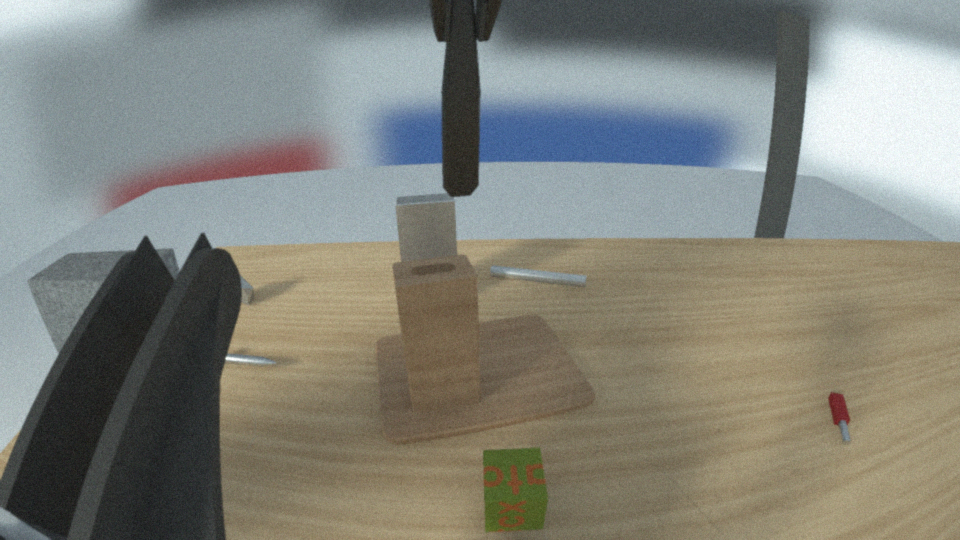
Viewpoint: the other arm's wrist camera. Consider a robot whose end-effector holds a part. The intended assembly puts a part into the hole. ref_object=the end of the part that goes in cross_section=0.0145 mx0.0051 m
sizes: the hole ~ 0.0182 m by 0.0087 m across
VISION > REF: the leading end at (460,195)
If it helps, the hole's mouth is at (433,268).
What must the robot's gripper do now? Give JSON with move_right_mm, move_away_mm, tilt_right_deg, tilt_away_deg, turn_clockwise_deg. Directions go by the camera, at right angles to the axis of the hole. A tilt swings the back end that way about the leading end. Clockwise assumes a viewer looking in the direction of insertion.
{"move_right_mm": -12.7, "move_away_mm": -9.5, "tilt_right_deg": -2, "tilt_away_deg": 8, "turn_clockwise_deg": 0}

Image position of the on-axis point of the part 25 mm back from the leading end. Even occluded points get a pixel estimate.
(460,134)

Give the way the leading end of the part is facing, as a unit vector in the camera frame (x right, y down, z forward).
[-0.02, 0.84, 0.54]

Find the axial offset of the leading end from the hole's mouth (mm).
27.2

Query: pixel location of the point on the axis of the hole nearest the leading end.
(428,203)

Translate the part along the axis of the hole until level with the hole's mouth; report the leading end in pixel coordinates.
(463,257)

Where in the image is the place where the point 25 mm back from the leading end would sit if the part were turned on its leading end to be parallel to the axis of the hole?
(458,132)

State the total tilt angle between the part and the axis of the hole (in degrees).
8.2

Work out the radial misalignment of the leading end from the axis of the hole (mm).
15.9
